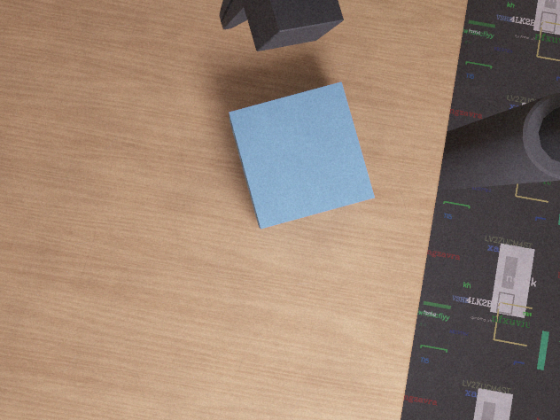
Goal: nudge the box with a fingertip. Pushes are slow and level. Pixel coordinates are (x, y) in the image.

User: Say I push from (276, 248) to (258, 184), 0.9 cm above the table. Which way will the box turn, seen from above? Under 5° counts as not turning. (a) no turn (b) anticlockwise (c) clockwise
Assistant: c
